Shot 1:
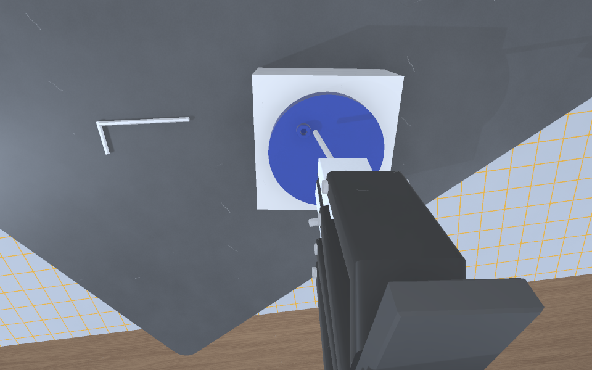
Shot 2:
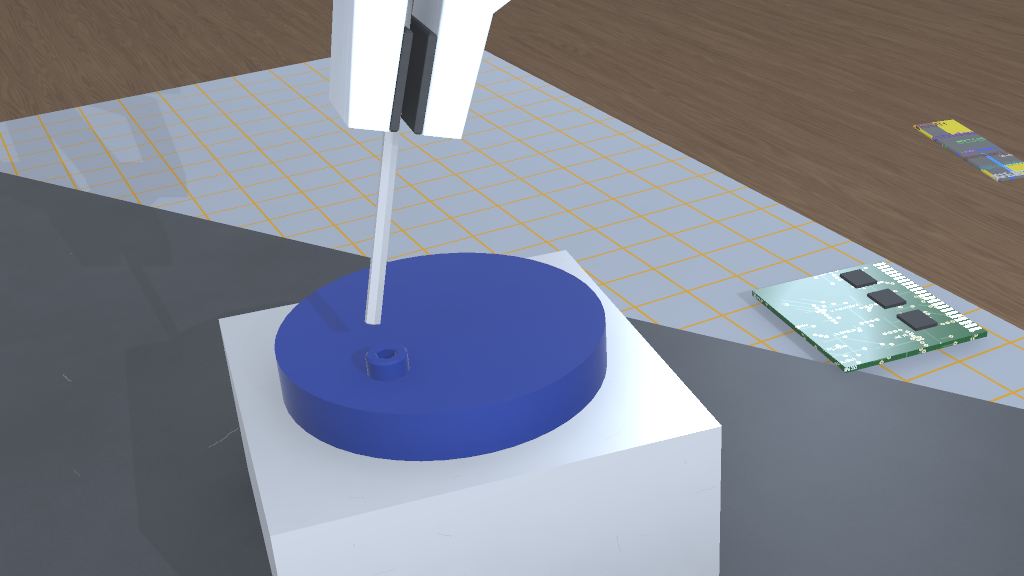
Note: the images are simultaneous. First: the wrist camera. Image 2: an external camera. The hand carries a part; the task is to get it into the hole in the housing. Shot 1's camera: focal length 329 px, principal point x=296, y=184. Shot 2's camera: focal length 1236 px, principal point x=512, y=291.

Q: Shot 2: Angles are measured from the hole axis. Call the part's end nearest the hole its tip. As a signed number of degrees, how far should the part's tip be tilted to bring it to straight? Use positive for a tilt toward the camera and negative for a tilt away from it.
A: -17°

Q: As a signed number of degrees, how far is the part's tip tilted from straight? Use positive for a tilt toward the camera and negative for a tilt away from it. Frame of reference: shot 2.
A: +17°

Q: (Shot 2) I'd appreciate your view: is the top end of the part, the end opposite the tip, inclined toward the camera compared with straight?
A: No

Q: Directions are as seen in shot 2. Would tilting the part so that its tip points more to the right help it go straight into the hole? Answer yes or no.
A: yes

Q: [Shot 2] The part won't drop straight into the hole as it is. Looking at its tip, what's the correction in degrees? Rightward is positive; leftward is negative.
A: +13°

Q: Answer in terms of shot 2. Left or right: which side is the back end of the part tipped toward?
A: Right

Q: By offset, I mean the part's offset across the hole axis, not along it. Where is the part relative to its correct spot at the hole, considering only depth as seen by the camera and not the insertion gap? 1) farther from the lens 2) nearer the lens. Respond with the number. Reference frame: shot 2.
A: 1

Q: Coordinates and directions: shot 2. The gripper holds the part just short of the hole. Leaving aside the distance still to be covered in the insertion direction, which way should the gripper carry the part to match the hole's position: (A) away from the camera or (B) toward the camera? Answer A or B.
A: B

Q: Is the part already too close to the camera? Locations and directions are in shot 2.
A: No

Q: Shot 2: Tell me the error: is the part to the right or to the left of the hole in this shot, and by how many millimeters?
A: To the left, 1.9 millimeters

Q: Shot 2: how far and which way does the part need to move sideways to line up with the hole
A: 1.9 mm right

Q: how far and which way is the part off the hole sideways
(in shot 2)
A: 1.9 mm left
